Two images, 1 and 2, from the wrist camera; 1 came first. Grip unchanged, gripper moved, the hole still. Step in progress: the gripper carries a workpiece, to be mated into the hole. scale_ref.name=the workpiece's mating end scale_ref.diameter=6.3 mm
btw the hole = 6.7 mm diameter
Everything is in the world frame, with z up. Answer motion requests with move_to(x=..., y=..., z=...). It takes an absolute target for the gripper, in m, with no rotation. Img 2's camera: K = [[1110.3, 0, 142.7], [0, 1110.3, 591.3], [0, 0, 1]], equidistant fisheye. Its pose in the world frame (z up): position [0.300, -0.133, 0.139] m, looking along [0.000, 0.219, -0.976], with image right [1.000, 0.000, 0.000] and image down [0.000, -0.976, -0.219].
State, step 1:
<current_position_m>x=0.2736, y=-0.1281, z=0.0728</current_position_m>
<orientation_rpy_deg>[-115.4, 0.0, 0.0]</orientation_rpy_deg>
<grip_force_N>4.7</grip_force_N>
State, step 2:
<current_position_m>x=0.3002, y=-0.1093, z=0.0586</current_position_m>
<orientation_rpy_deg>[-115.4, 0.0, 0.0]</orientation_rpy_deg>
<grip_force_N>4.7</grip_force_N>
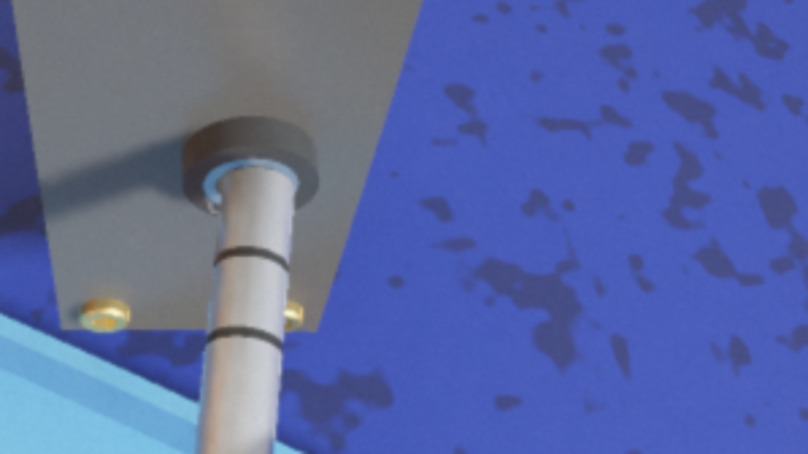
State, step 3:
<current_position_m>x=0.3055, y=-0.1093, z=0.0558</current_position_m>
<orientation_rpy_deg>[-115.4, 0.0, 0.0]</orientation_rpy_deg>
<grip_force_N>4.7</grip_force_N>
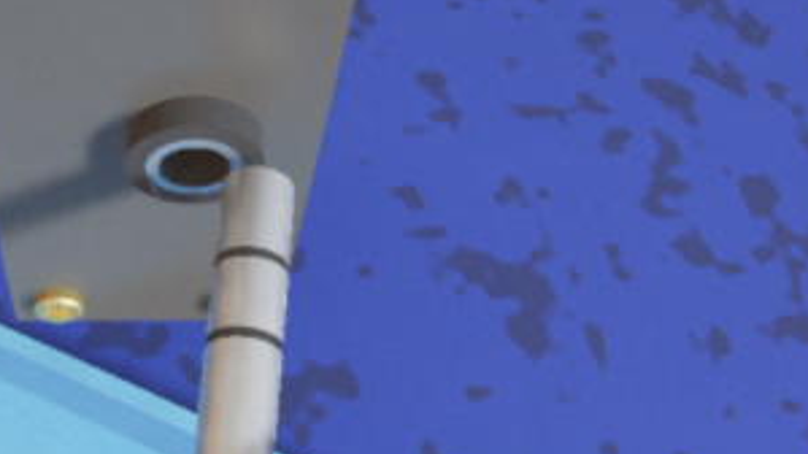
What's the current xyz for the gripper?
x=0.3055, y=-0.1093, z=0.0558
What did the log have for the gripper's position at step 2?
x=0.3002, y=-0.1093, z=0.0586
